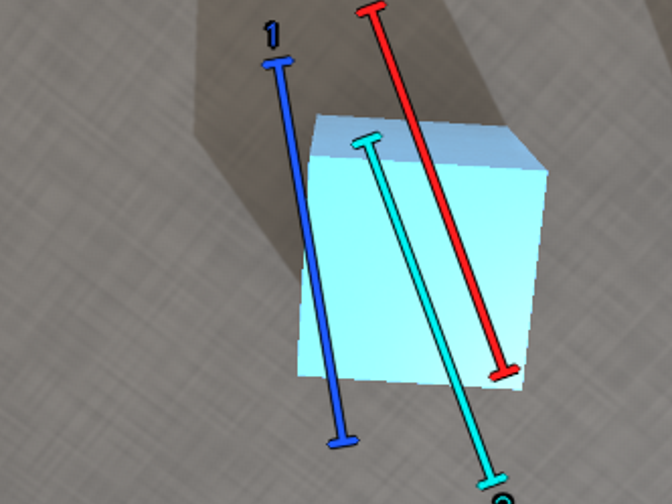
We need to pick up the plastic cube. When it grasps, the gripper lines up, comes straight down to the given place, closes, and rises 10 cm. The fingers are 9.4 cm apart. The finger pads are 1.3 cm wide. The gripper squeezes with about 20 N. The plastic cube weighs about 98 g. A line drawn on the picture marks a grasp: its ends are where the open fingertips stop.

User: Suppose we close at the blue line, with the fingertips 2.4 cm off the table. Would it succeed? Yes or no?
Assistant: Yes
